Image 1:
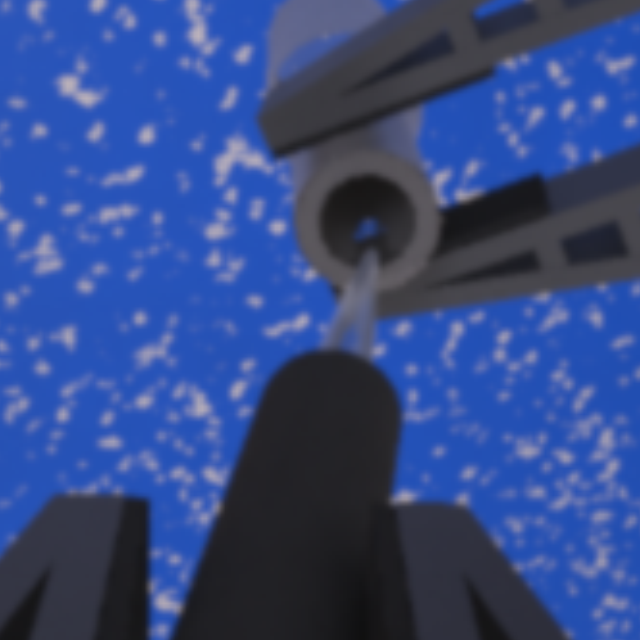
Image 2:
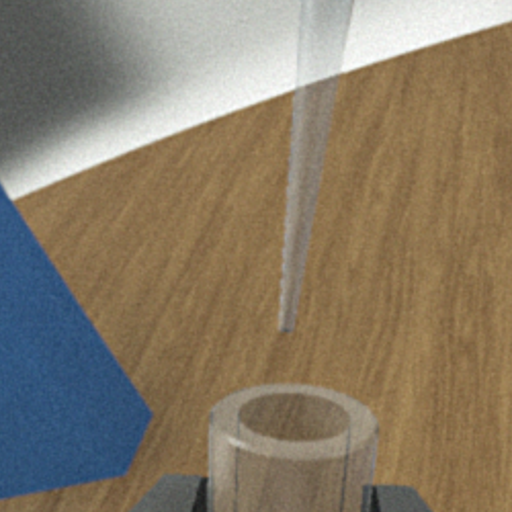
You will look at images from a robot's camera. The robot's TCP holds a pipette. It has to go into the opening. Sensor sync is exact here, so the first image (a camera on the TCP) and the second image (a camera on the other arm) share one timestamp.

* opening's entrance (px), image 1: [367, 222]
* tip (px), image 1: [371, 255]
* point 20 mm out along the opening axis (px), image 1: [377, 271]
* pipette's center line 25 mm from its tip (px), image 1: [353, 323]
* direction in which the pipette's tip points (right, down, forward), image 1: [0.11, -0.33, 0.94]
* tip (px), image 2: [285, 330]
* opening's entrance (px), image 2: [294, 415]
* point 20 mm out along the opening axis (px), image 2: [309, 212]
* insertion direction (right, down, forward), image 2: [-0.07, 0.89, 0.44]
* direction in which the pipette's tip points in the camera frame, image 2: [-0.13, 0.93, 0.34]
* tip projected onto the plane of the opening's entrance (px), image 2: [280, 412]
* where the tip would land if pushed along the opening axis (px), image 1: [367, 235]
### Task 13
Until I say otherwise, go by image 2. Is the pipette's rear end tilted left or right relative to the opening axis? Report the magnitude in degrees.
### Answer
3° right
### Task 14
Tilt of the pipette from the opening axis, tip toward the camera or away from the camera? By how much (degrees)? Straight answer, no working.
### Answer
6° toward
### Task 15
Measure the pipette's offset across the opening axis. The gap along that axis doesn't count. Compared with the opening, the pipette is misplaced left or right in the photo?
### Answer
Left
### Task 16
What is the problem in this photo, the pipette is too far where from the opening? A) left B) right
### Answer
A
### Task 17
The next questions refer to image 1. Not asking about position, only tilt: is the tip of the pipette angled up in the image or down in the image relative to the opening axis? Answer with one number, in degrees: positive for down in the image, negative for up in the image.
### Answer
1
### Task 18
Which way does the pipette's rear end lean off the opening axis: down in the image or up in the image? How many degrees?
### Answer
1° up
